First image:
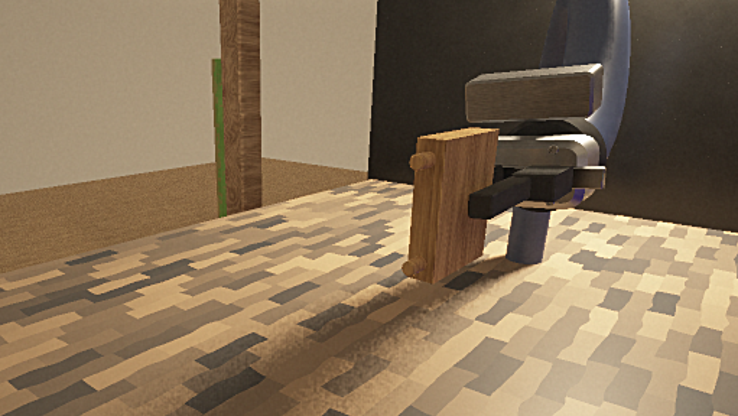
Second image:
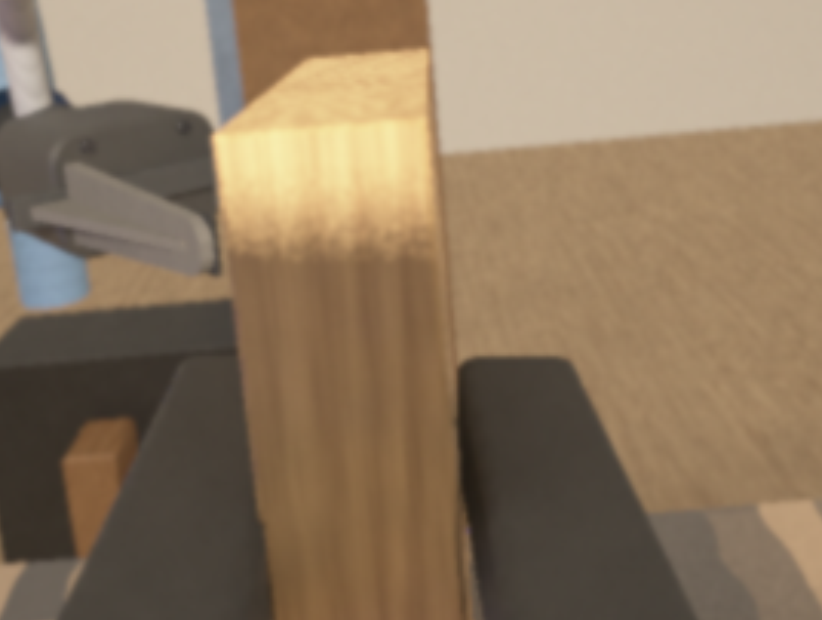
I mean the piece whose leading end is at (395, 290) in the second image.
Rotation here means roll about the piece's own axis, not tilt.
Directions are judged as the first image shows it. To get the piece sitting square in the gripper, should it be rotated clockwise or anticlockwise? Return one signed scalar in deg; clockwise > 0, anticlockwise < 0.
-5
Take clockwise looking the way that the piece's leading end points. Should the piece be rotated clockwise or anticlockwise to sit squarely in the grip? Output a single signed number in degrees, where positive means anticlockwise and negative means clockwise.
-5
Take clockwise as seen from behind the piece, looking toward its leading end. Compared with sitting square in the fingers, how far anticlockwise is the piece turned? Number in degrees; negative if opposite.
5
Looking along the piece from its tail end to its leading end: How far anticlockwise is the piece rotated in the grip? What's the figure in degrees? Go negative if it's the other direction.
5
